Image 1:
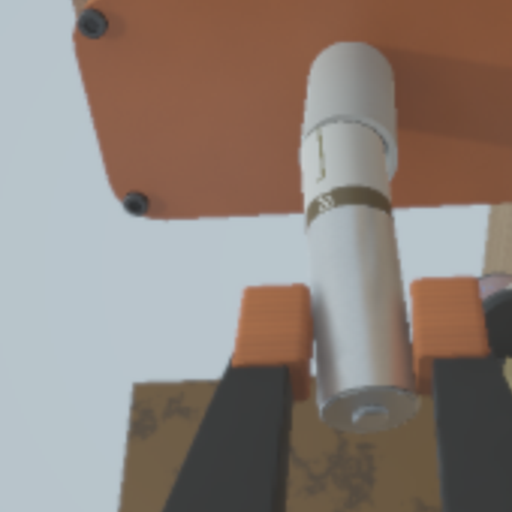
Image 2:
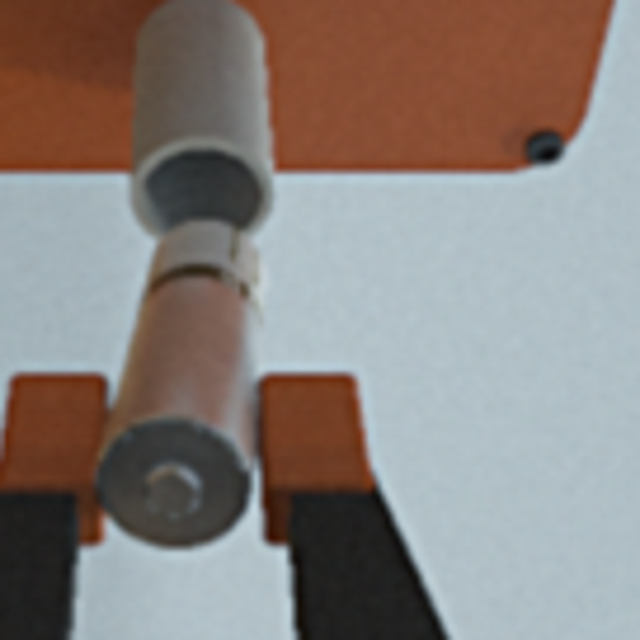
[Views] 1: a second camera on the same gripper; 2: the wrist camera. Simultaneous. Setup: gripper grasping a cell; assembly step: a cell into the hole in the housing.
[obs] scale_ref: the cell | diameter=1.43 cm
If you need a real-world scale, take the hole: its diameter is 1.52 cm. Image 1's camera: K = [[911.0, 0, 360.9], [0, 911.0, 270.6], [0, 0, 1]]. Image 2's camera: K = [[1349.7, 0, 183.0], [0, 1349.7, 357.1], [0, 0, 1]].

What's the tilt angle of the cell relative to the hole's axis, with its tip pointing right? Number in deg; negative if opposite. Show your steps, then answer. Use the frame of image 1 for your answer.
Tip at (342, 150)
50 mm back along its center line: (370, 412)
If it were straight, that would be at (333, 338)
The difference has a component of 40.8 px right
At about 7.49 px/mm, that's 40.8 / 7.49 = 5.4 mm
Its back end leans asin(5.4 / 50) = 6° that way, so its tip points left
=> -6

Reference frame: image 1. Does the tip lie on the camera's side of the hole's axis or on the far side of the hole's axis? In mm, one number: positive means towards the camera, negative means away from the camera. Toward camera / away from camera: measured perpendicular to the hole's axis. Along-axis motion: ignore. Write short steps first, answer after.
Image 1: tip at (342, 150), hole at (348, 158)
Image 2: tip at (206, 274), hole at (201, 198)
Let g be the gap along the axis, d the offset away from image 1's camera, and s the offset to the right in image 1
s ≈ -1.2 mm
In image 1 it looks -1.4 mm out along the axis: 0.48 g + 0.88 d + 0.01 s = -1.4
In image 2 it looks 9.2 mm out along the axis: 0.61 g - 0.78 d - 0.1 s = 9.2
Solving: g = 7.6 mm, d = -5.7 mm
=> 5.7

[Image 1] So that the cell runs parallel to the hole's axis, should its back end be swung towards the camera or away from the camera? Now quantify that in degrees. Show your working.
Tip at (342, 150)
50 mm back along its center line: (370, 412)
If it were straight, that would be at (333, 338)
The difference has a component of 86.1 px away from the camera
At about 5.55 px/mm, that's 86.1 / 5.55 = 15.5 mm
Its back end leans asin(15.5 / 50) = 18° that way, so its tip points towards the camera
=> 18 degrees towards
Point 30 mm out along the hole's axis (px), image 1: (345, 252)
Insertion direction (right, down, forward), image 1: [0.00, -0.59, 0.81]
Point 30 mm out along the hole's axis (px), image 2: (204, 370)
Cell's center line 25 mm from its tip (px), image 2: (192, 363)
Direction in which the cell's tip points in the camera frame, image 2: [0.08, -0.44, 0.90]
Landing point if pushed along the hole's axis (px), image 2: (206, 234)
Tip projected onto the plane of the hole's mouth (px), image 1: (343, 130)
